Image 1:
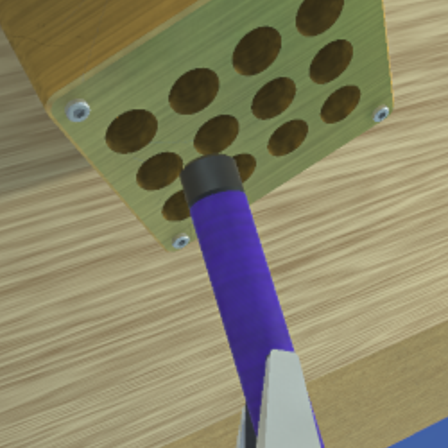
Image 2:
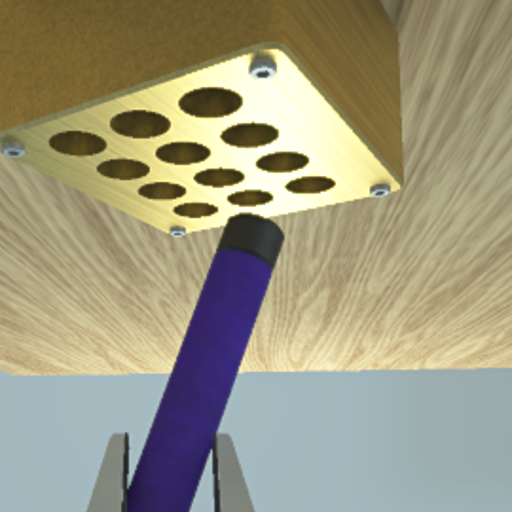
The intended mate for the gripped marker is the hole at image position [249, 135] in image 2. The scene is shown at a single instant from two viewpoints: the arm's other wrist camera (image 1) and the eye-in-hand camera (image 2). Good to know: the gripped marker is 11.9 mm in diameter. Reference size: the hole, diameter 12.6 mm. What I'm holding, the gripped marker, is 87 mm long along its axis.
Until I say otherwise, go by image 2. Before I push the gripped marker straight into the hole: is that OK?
Not yet. Tilt the gripped marker's tail end 19° to the right and 8° further from the camera, pivoting on its leading end. Shift the gripped marker 1.2 mm to the left and 8.3 mm further from the camera. Then slide it straight in.
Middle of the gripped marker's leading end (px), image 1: (206, 165)
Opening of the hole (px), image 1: (194, 92)
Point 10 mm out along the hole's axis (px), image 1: (214, 121)
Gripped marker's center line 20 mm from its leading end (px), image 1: (233, 256)
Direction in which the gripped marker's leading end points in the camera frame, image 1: [-0.29, -0.94, 0.16]
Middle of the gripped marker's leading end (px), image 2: (257, 225)
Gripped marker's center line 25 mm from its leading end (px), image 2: (215, 341)
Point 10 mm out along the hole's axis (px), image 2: (250, 181)
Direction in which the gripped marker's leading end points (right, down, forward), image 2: [0.34, -0.92, 0.19]
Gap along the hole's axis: 22.4 mm
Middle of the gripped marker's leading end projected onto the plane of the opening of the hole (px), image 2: (255, 117)
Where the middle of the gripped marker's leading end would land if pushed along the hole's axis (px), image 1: (160, 95)
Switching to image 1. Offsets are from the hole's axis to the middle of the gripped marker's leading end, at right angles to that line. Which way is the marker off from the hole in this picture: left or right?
left
